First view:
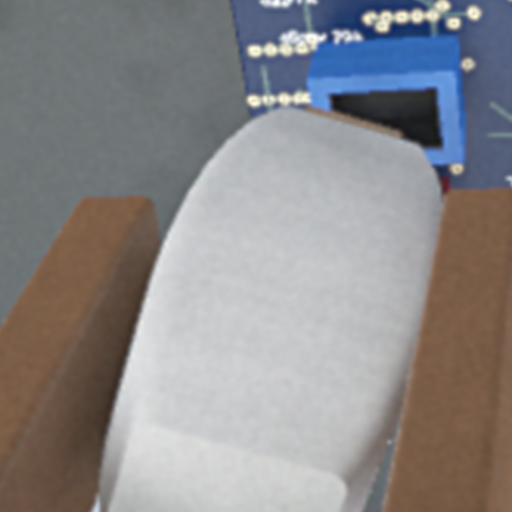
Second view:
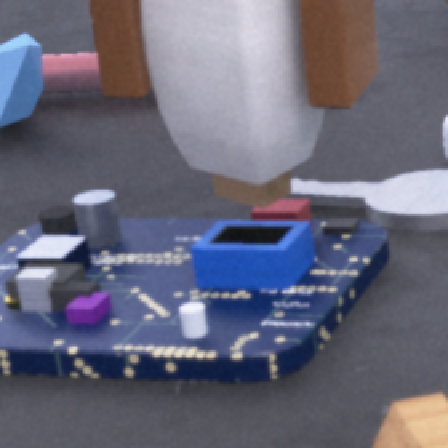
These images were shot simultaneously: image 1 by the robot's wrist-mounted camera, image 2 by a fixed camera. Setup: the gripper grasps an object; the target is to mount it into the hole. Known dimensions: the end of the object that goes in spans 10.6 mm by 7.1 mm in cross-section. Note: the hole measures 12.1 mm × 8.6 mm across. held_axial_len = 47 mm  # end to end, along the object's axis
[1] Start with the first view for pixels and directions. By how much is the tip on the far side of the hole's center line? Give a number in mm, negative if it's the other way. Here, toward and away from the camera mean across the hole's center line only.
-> -3
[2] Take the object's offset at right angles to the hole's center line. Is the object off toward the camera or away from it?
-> toward
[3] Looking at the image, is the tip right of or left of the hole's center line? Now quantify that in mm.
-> 4 mm left
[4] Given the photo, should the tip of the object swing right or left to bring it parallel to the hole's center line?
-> left
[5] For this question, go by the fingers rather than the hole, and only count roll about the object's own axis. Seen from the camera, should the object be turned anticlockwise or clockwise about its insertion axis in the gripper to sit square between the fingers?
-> Anticlockwise
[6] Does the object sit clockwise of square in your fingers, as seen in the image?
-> Yes
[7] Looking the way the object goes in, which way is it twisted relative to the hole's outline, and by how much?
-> Clockwise, 21°
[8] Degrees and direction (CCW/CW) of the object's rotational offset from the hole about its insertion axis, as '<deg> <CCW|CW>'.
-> 21 CW
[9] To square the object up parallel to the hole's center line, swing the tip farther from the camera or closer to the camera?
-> closer
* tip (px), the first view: [346, 143]
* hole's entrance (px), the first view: [386, 121]
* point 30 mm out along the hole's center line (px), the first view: [355, 323]
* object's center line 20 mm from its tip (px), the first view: [305, 266]
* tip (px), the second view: [253, 194]
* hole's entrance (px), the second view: [251, 234]
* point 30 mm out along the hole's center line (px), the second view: [227, 58]
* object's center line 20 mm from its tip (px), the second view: [240, 78]
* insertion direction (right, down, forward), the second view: [0.10, 0.88, 0.46]
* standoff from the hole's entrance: 9 mm
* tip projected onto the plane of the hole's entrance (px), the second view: [260, 243]
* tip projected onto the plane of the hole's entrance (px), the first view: [356, 95]
